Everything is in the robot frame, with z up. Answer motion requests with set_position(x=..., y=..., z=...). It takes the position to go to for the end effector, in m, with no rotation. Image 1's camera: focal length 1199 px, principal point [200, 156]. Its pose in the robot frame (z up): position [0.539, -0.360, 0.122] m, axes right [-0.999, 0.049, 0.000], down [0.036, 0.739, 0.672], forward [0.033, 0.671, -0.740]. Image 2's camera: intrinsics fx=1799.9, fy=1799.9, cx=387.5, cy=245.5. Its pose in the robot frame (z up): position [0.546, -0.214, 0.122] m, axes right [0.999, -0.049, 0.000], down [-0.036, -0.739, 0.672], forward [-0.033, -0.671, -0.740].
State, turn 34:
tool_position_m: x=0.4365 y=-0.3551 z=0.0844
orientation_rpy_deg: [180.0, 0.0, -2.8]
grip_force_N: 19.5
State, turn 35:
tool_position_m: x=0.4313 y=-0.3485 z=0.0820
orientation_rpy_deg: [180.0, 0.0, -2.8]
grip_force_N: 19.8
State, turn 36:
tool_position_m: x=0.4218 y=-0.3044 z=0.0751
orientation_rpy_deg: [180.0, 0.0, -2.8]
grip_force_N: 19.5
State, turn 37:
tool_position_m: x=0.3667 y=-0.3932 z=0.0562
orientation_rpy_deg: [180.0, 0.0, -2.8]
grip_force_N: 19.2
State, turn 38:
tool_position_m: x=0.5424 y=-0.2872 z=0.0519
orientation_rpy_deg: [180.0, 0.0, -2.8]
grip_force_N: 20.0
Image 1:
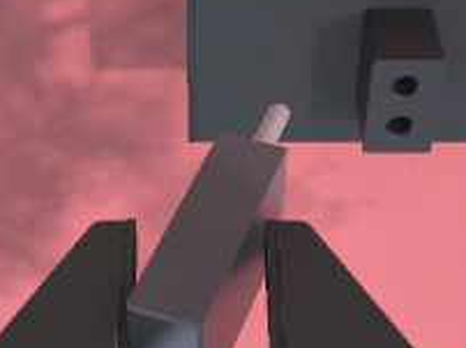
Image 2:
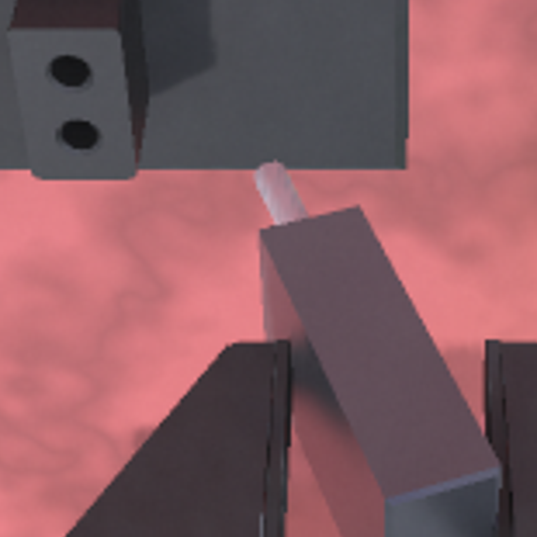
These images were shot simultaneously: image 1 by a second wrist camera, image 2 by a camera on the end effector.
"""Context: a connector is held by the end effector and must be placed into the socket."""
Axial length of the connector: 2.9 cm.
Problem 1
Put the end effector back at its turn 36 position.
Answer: set_position(x=0.4218, y=-0.3044, z=0.0751)
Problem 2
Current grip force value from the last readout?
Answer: 20.0 N
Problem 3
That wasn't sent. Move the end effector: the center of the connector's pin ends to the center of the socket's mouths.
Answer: set_position(x=0.5298, y=-0.2840, z=0.0453)
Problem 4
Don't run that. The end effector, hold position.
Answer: set_position(x=0.5424, y=-0.2872, z=0.0519)
